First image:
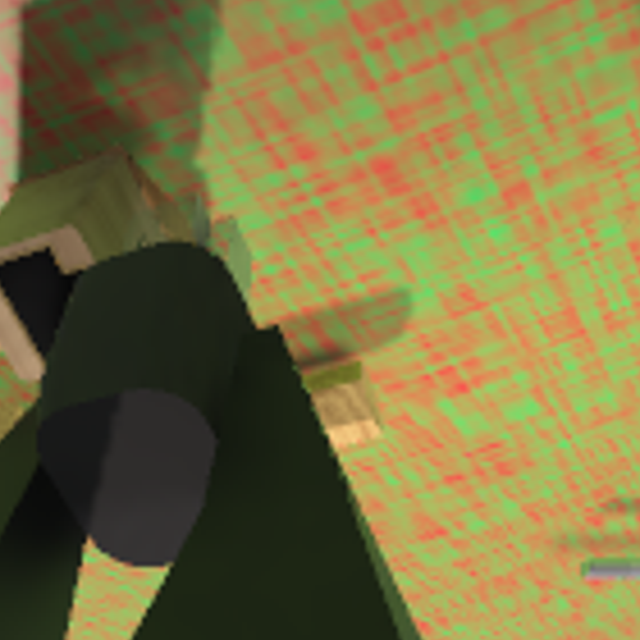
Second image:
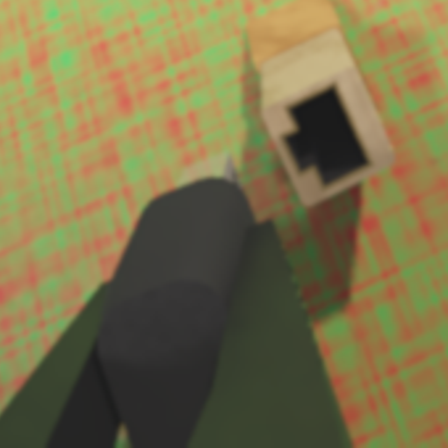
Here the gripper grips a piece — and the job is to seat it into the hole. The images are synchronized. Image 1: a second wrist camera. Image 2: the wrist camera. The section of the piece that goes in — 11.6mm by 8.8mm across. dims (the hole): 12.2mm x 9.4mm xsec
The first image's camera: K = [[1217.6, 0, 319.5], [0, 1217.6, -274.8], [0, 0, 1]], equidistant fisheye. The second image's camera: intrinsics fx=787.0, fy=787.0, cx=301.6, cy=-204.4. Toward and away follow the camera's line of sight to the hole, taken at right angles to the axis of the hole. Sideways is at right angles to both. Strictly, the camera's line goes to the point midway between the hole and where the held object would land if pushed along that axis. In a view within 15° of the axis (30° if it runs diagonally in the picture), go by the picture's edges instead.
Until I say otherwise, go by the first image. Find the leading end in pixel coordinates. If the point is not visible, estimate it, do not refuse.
(189, 252)
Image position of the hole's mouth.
(47, 307)
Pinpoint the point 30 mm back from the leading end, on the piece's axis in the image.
(154, 435)
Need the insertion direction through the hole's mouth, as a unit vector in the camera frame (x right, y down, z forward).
[0.06, -0.03, 1.00]
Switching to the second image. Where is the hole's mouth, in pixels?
(329, 136)
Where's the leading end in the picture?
(221, 199)
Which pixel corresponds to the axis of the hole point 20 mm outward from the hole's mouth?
(346, 206)
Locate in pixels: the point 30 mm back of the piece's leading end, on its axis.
(188, 334)
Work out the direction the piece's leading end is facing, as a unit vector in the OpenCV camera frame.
[0.01, 0.06, 1.00]
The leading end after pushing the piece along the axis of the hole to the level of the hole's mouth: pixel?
(222, 196)
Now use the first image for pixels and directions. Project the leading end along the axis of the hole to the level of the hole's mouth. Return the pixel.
(190, 249)
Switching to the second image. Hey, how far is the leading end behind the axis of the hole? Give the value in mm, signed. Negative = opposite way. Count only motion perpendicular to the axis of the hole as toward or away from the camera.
+7
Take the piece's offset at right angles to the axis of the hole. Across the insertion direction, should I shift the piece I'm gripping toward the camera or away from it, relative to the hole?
I should shift it toward the camera.
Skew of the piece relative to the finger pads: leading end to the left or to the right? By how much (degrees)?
Left, 0.7°
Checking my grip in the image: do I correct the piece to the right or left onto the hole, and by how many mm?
Right, 15 mm
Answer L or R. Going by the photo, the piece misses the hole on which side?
L
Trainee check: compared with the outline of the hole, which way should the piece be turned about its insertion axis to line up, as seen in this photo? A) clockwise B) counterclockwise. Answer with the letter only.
B
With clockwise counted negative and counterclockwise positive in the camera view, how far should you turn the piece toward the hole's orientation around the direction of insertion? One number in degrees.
+3.8°
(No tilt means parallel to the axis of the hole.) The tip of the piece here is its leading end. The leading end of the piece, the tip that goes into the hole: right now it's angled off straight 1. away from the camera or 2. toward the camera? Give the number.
1
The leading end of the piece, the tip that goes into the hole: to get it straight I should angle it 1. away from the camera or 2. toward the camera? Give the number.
2
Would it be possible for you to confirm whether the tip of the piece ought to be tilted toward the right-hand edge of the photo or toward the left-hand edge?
It ought to be tilted toward the left-hand edge.
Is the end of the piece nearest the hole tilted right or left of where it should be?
right
